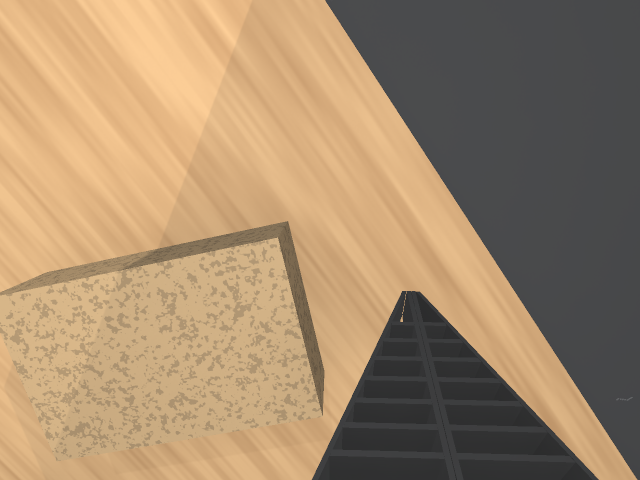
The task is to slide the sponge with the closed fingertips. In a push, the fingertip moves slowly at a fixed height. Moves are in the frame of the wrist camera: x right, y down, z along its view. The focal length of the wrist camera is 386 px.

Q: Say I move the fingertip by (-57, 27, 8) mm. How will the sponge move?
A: It slides, and turns clockwise by about 20° (seen from above).

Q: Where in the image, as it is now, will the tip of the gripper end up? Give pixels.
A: (266, 365)

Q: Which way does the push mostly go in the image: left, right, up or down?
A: left

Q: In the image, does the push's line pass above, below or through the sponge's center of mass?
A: Below it

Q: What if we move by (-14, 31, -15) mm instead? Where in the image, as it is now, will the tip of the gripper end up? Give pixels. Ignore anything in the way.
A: (379, 399)

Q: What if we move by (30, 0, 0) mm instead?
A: (485, 304)
